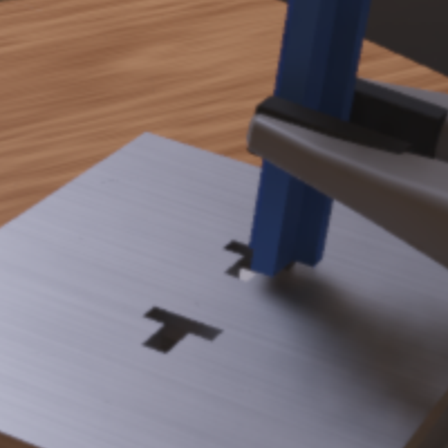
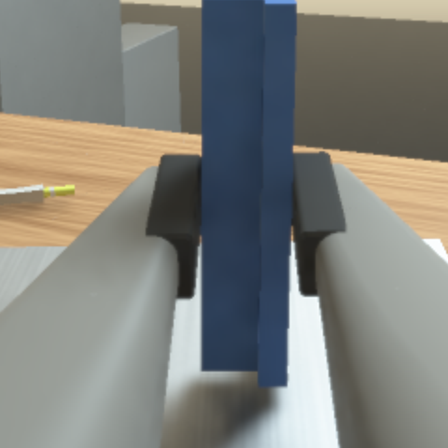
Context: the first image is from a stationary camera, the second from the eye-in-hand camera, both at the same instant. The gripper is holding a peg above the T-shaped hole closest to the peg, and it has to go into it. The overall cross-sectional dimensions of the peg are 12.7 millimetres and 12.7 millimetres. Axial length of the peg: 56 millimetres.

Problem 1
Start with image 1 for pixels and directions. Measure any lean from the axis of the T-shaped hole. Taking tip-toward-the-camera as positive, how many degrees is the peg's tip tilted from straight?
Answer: 1.7 degrees
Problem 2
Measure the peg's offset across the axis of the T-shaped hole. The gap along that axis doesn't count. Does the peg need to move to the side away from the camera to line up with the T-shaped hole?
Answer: Yes
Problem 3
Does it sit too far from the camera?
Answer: No.
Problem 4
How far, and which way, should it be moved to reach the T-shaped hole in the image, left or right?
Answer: 4.4 mm left
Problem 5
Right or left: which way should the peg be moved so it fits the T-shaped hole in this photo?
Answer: left
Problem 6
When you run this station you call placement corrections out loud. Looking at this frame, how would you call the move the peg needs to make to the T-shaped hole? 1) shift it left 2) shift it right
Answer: 1
